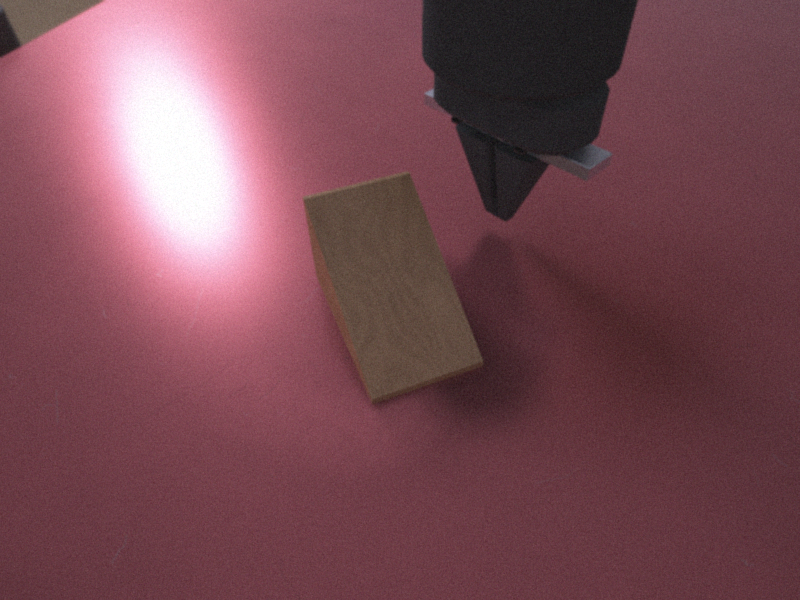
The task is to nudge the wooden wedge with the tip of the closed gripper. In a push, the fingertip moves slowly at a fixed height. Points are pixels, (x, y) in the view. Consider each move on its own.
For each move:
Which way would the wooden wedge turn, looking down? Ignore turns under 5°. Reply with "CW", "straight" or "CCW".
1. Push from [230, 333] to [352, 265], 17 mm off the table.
CW
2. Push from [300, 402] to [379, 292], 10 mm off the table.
CCW
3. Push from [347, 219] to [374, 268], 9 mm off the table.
straight
